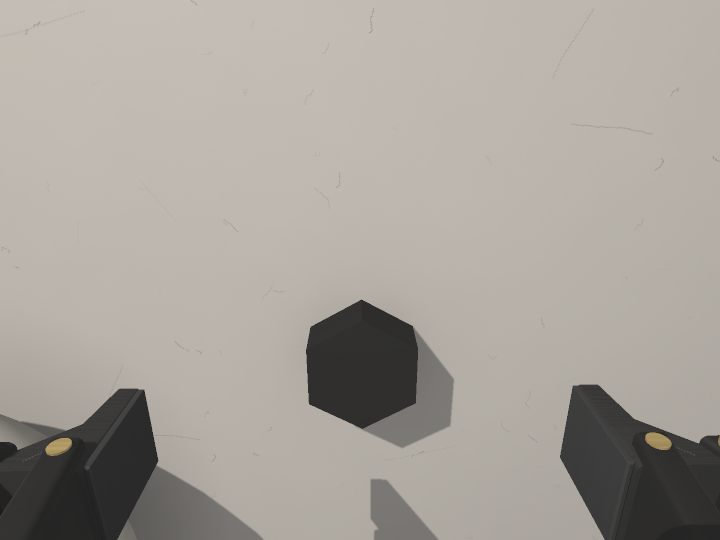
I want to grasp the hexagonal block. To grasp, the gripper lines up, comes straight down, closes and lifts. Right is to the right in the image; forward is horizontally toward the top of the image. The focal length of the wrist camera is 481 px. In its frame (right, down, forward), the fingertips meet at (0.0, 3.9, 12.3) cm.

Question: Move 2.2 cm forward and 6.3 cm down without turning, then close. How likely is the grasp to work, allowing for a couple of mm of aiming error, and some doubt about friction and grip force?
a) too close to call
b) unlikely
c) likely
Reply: b

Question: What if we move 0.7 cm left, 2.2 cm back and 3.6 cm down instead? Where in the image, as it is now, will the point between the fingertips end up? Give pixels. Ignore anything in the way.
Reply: (337, 406)

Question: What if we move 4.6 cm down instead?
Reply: (358, 335)

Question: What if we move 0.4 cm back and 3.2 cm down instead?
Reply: (358, 369)

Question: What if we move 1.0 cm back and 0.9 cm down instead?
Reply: (359, 430)

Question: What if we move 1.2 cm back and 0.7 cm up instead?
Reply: (359, 479)

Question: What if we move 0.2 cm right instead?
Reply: (366, 423)
